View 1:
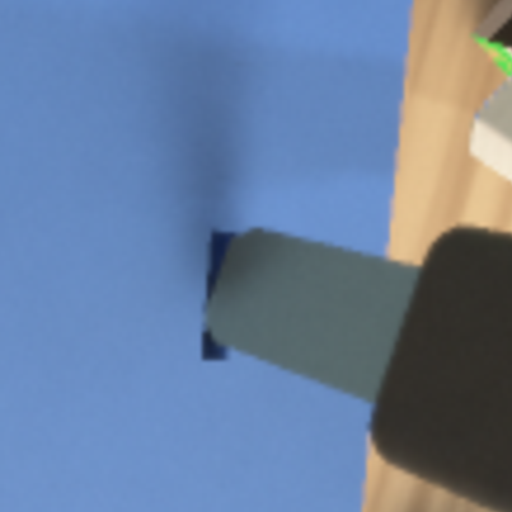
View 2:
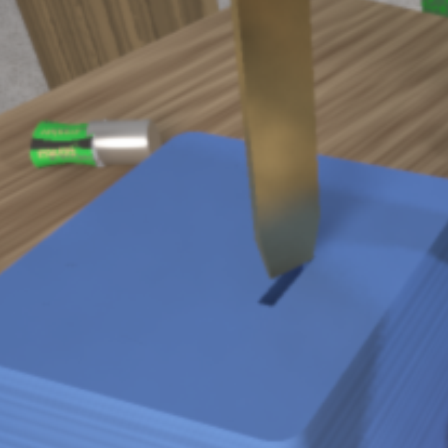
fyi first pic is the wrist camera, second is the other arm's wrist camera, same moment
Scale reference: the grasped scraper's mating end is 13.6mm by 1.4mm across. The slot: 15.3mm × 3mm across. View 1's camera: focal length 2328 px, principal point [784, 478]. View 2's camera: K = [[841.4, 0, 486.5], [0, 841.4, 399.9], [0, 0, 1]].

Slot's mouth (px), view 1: [218, 296]
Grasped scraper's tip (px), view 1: [220, 279]
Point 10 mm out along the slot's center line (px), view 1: [241, 316]
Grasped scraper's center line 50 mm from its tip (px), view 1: [372, 327]
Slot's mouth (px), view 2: [287, 278]
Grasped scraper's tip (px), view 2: [291, 268]
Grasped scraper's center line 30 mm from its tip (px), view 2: [278, 96]
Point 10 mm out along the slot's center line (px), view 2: [277, 230]
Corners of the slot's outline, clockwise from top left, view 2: [300, 253], [315, 256], [273, 306], [257, 302]
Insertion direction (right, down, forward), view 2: [-0.01, 0.71, 0.71]
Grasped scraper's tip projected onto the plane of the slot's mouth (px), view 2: [292, 271]
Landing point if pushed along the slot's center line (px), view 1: [218, 278]
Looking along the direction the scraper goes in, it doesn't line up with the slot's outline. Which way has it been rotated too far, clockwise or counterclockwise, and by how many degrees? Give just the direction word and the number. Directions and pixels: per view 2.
clockwise 17
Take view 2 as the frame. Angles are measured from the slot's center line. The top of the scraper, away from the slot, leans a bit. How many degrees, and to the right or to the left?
6° to the right
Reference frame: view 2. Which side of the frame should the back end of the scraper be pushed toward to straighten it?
Left
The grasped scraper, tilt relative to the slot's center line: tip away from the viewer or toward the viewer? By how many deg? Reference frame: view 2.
Toward, 5 degrees
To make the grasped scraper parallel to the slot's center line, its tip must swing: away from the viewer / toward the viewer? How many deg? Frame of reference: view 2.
Away, 5 degrees
